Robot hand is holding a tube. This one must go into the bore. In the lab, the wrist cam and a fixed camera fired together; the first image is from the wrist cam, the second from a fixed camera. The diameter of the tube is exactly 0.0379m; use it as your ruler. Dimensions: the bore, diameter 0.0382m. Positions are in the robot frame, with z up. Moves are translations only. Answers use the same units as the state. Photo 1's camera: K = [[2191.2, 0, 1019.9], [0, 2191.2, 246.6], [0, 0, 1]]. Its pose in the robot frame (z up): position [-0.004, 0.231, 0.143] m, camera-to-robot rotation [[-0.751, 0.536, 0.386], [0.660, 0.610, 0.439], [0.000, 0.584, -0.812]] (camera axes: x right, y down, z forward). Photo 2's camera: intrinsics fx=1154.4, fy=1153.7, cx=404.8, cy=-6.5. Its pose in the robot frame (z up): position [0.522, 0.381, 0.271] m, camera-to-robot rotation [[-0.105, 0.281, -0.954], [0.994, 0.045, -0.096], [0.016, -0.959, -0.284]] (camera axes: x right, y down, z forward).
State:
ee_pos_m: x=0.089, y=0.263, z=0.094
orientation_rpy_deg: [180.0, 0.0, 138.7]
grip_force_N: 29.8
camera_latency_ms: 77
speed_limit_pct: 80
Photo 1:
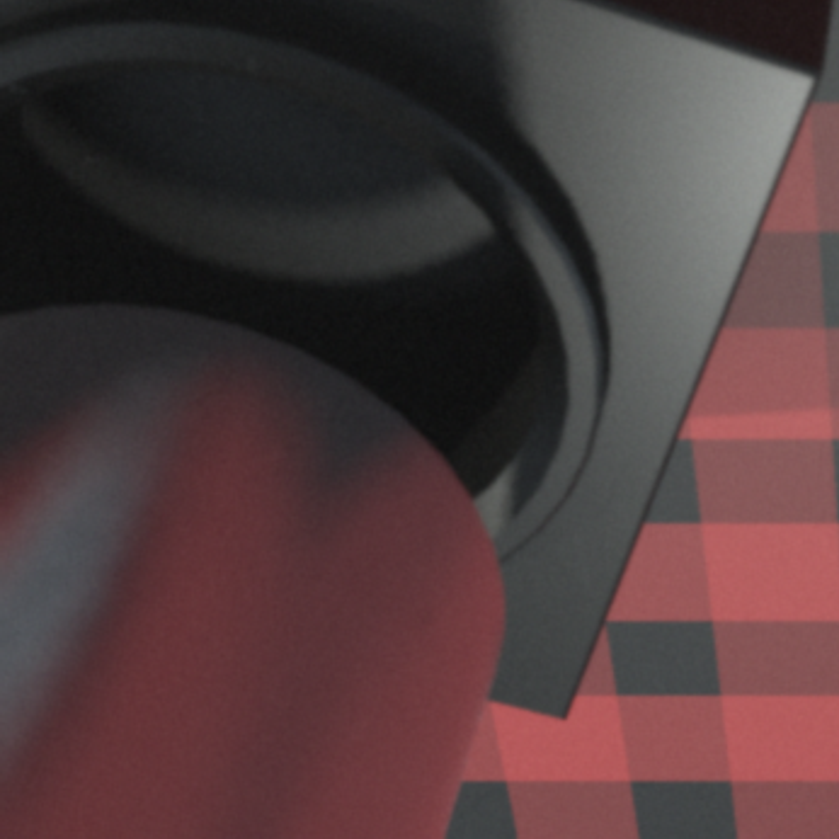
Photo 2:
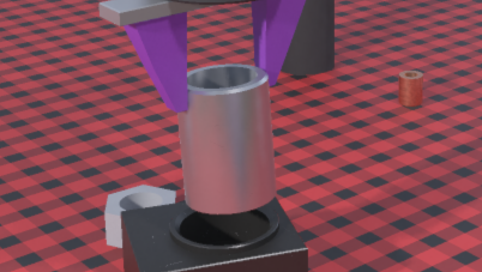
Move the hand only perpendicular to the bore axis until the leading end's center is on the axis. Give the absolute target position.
x=0.086, y=0.259, z=0.094
